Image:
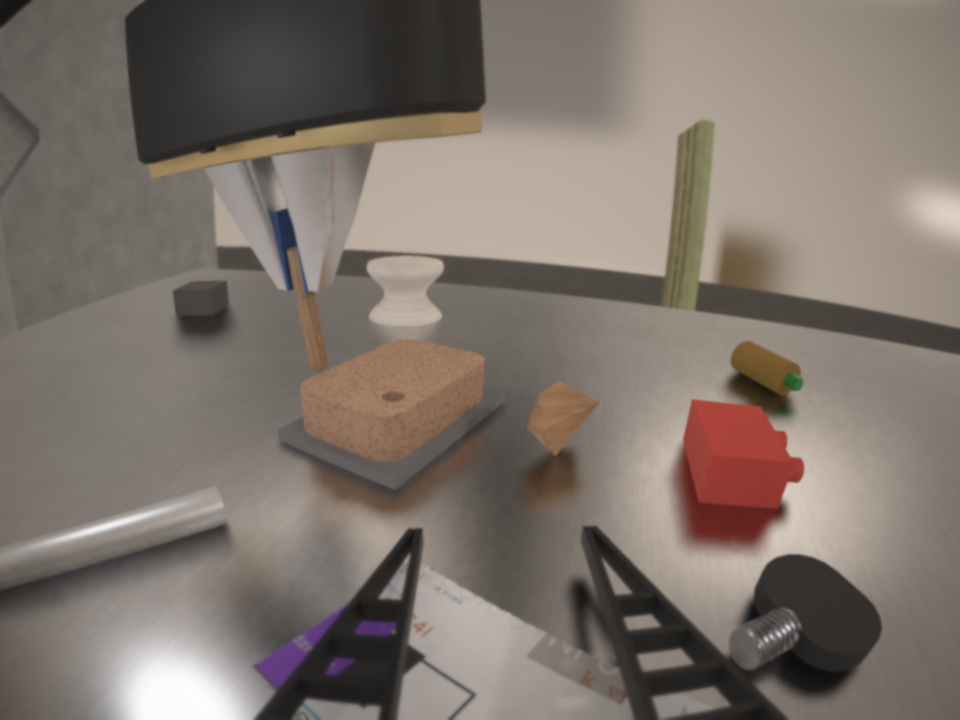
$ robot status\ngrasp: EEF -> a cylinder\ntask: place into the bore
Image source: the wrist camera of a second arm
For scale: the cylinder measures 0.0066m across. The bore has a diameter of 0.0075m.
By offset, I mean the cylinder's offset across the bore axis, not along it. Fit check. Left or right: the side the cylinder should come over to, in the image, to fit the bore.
Right
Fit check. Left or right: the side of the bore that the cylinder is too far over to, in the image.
Left
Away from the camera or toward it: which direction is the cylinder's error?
Away from the camera.
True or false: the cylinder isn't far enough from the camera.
False
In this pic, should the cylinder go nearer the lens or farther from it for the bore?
Nearer
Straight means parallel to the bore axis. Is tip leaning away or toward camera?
away
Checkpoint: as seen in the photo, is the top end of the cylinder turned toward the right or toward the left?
left
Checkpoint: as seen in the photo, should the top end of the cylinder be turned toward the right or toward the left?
right
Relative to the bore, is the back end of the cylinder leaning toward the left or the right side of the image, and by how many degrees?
Toward the left side, 7 degrees
